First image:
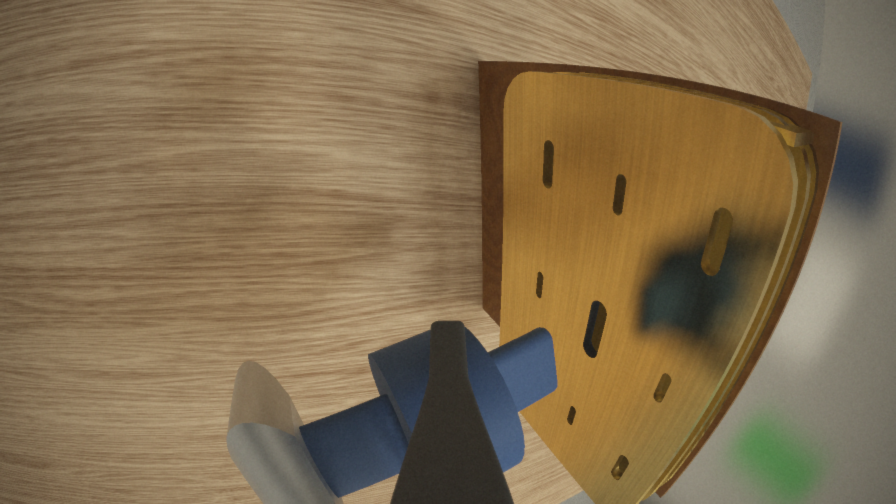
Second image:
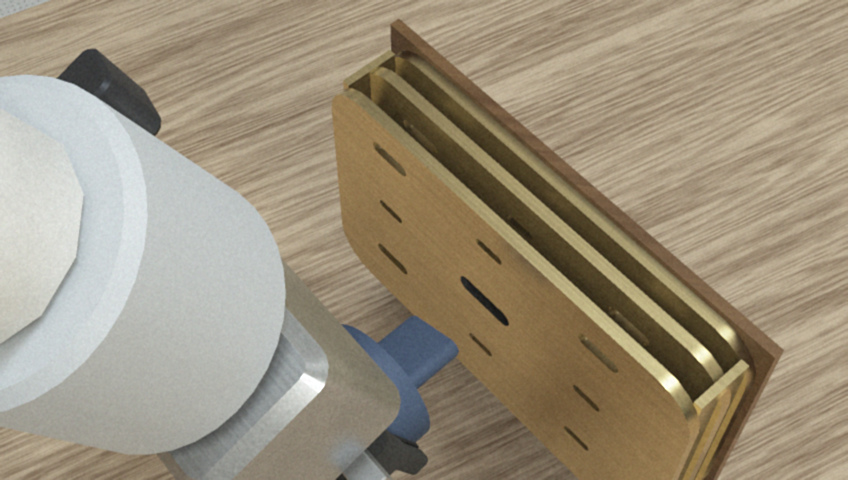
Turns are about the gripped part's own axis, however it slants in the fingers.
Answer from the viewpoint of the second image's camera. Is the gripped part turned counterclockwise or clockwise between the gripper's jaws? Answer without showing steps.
Counterclockwise
